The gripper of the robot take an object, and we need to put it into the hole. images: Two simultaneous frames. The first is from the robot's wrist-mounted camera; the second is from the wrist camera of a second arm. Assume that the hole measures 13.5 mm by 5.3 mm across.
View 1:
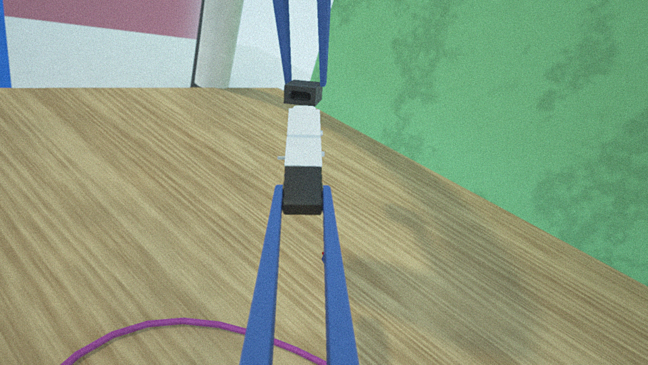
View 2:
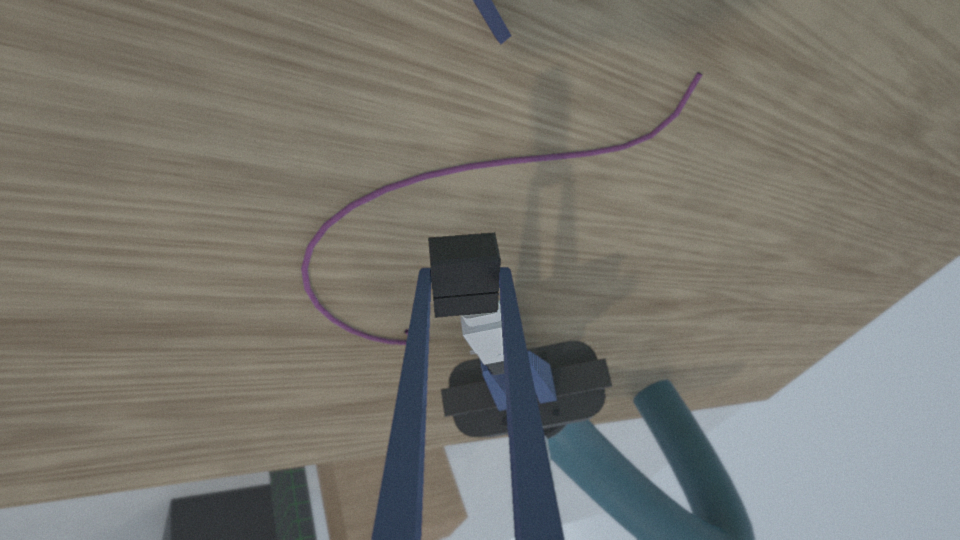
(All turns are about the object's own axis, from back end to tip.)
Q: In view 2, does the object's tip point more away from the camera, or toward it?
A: toward
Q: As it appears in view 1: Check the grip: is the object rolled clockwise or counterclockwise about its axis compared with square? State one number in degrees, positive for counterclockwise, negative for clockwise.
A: 0
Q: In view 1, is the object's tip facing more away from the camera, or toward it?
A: away
